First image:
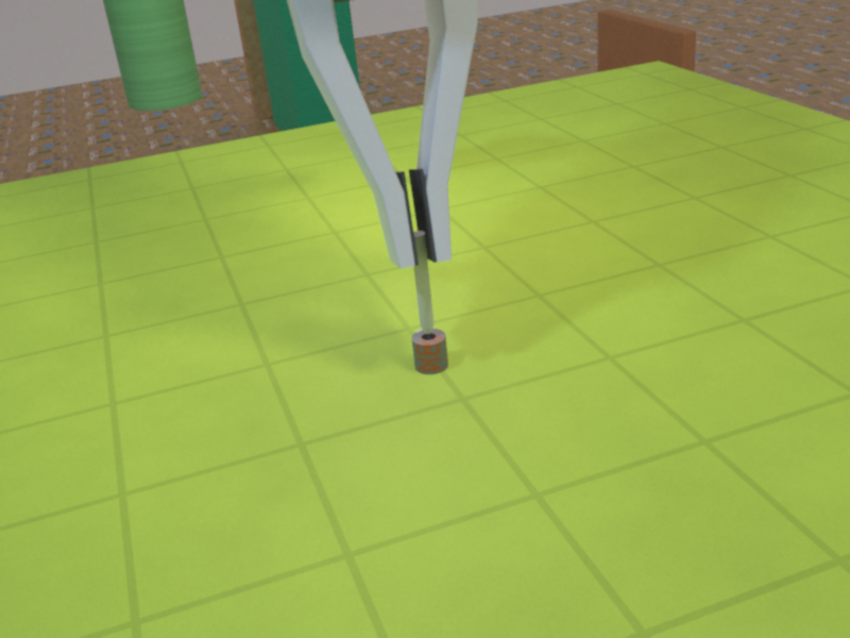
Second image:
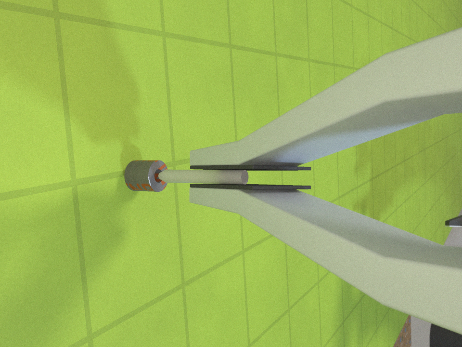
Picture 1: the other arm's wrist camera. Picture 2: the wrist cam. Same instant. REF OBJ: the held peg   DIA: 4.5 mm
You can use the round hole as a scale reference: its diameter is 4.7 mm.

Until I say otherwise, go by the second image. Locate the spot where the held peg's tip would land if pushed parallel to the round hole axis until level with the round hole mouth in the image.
[157, 175]

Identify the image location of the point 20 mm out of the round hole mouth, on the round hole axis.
[206, 176]

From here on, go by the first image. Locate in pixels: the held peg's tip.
[427, 332]

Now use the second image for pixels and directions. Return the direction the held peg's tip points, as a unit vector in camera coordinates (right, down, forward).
[-0.85, -0.01, 0.53]

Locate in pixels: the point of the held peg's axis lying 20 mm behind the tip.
[208, 176]

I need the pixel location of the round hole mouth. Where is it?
[158, 175]

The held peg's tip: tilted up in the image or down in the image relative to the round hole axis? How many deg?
0°

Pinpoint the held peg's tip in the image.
[160, 175]

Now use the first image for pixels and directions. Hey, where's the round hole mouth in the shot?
[428, 336]

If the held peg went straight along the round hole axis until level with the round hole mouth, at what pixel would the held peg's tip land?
[428, 335]

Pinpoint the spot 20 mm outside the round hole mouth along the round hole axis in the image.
[422, 279]

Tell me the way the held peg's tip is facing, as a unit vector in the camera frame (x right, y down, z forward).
[0.10, 0.89, 0.45]
